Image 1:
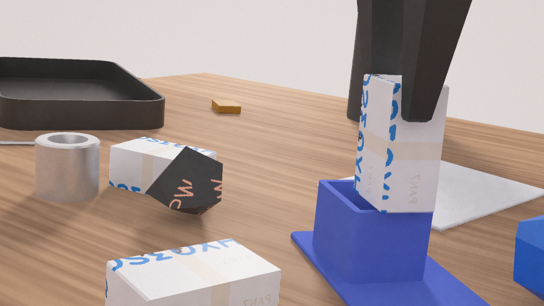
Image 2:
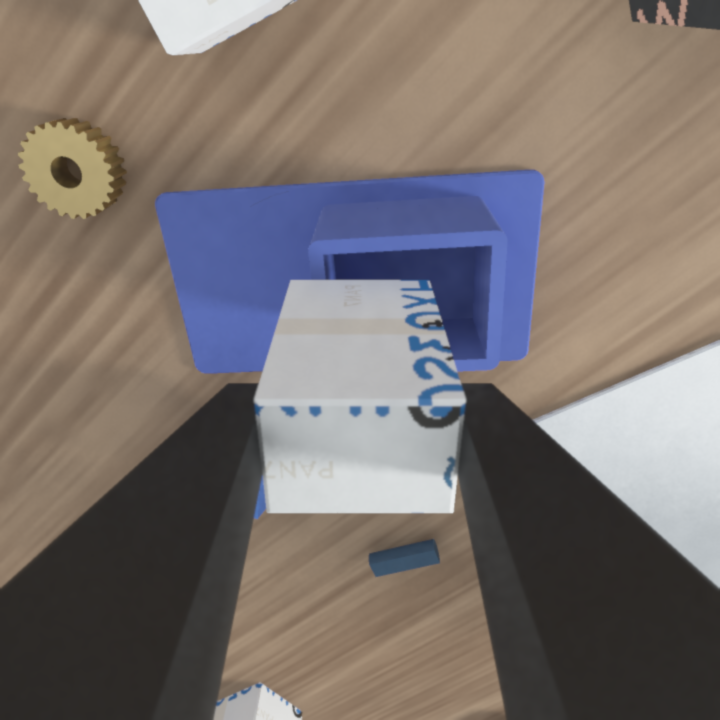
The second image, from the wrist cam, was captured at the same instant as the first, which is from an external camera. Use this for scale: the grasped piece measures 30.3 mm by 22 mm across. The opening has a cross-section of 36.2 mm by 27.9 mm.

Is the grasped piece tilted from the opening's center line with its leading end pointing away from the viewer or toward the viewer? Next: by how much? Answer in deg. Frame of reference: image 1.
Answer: toward, 1°

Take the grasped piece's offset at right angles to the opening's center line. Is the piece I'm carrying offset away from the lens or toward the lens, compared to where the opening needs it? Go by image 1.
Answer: It's offset toward the lens.

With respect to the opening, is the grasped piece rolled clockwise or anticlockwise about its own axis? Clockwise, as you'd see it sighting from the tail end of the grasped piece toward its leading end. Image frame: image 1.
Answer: clockwise

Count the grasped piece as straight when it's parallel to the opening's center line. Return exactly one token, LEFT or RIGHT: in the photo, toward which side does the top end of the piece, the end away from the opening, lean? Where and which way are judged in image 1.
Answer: LEFT

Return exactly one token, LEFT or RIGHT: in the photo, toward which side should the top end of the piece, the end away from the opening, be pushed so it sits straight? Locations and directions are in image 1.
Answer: RIGHT
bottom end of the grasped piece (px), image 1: (392, 201)
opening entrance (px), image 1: (373, 194)
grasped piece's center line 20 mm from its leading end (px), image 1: (397, 153)
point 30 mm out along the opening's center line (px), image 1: (382, 124)
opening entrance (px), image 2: (408, 309)
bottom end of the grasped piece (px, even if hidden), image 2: (360, 324)
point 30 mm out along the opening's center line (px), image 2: (415, 379)
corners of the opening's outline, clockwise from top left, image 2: (323, 254), (492, 245), (486, 358), (334, 365)
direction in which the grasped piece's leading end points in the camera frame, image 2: [0.00, -0.48, 0.88]
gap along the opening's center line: 1 mm
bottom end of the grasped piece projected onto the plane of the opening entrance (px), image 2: (360, 322)
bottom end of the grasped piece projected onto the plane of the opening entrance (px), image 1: (391, 203)
